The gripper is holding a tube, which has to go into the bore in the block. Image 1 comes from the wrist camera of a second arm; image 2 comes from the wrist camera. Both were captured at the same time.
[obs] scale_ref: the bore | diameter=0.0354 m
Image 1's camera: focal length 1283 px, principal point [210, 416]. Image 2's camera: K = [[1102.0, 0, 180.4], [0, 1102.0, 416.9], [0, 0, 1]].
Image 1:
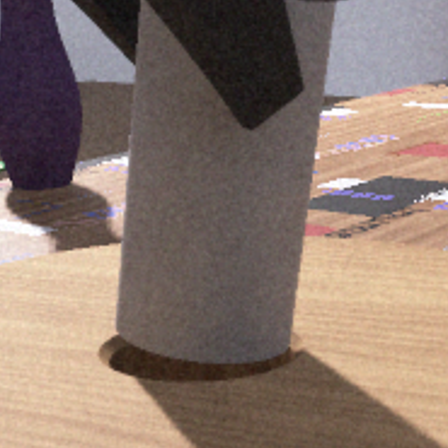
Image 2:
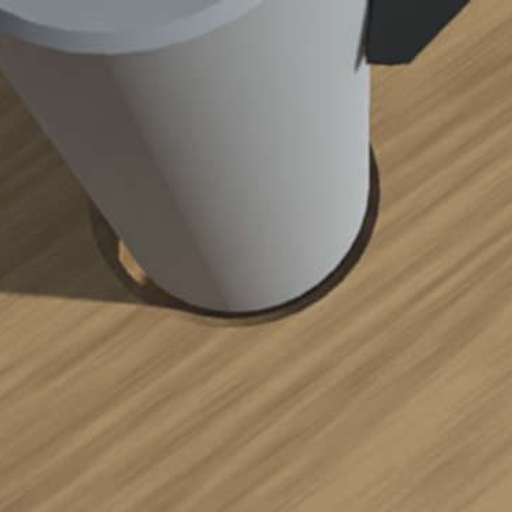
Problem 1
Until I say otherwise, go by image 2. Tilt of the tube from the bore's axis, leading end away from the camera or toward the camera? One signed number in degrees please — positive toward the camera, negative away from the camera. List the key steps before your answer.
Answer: If it were straight, the tube would be seen about 28° from end-on
It's seen about 22° from end-on
Its rear end leans 28 - 22 = 6° toward the camera, so its leading end points away from the camera
Answer: -6
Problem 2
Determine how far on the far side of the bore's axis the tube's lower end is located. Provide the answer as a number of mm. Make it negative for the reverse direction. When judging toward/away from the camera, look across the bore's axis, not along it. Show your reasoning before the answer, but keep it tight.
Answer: Image 2: leading end at [239, 187], bore at [232, 190]
Image 1: leading end at [202, 332], bore at [201, 347]
Let g be the gap along the axis, d the offset away from image 2's camera, and s the offset to the right in image 2
s ≈ 1.0 mm
In image 2 it looks 0.3 mm out along the axis: 0.46 g + 0.89 d - 0.01 s = 0.3
In image 1 it looks 2.8 mm out along the axis: 0.95 g - 0.15 d + 0.27 s = 2.8
Solving: g = 2.5 mm, d = -1.0 mm
Answer: -1.0
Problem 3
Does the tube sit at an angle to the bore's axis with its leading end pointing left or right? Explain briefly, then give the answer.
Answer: Leading end at [239, 187]
30 mm back along its center line: [207, 86]
If it were straight, that would be at [229, 54]
The difference has a component of 24.6 px left
At about 9.48 px/mm, that's 24.6 / 9.48 = 2.6 mm
Its rear end leans asin(2.6 / 30) = 5° that way, so its leading end points right
Answer: Right
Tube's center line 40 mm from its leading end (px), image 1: [225, 123]
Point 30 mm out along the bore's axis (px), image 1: [194, 192]
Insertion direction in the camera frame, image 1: [0.04, 0.93, 0.36]
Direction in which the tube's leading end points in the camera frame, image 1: [-0.10, 0.92, 0.38]
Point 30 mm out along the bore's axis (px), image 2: [221, 61]
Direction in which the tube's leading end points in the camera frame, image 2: [0.16, 0.15, 0.97]
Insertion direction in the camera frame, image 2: [0.09, 0.27, 0.96]
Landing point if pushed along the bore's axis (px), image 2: [240, 196]
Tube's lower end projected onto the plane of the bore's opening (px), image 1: [203, 345]
